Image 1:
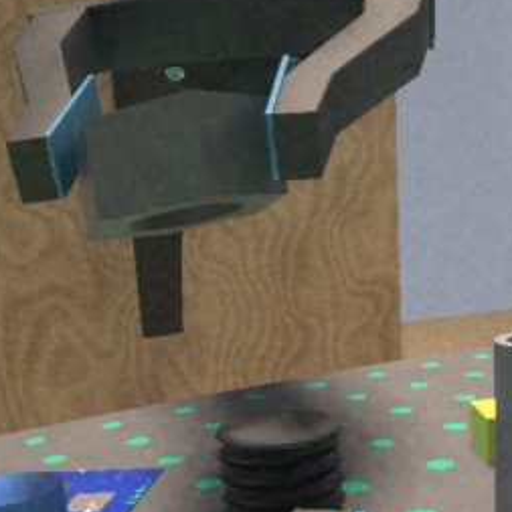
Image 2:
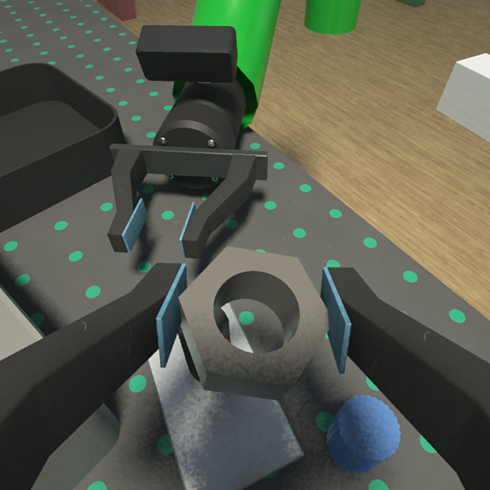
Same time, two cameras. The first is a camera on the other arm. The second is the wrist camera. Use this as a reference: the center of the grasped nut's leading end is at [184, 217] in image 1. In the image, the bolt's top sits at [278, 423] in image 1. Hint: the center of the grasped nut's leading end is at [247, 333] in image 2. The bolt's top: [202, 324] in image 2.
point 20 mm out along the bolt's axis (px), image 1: [271, 315]
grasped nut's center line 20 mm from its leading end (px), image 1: [170, 124]
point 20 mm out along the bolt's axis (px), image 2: [198, 300]
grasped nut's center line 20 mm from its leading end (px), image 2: [256, 310]
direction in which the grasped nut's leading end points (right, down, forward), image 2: [-0.13, 0.53, 0.84]
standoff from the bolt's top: 0.0381 m
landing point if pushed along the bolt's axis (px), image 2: [247, 376]
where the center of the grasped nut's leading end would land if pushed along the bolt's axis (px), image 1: [197, 399]
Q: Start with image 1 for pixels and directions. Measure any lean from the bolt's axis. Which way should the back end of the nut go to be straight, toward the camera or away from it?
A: Toward the camera, by 9°.
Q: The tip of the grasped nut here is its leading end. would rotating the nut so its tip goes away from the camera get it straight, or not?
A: yes
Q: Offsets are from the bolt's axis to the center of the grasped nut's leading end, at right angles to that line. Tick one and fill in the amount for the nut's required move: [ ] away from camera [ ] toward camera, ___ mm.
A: Toward camera, 26.8 mm
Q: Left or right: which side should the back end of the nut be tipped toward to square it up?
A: Right
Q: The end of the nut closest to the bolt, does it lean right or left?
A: It leans right.
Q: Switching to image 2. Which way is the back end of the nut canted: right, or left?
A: It's canted right.
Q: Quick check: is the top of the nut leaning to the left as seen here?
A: No.
